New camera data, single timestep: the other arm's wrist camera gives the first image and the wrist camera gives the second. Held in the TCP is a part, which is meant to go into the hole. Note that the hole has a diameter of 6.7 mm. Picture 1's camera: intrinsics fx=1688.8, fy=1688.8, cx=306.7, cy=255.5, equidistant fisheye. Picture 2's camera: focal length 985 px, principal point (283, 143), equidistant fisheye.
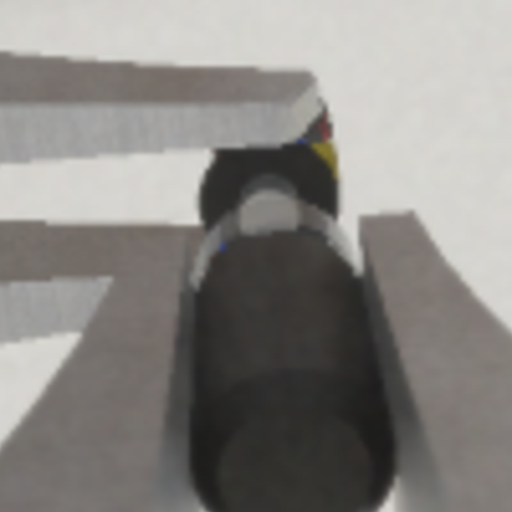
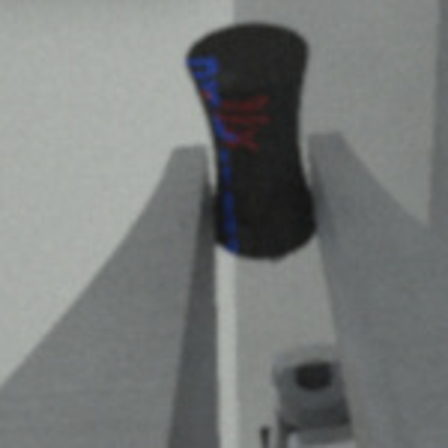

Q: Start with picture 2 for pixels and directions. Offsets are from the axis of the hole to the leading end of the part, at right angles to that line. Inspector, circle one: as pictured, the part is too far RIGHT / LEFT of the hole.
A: Left

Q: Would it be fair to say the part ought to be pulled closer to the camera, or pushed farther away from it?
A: pushed

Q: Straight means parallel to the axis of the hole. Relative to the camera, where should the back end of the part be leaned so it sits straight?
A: Toward the camera

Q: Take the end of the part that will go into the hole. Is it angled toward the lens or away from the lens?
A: Toward the lens
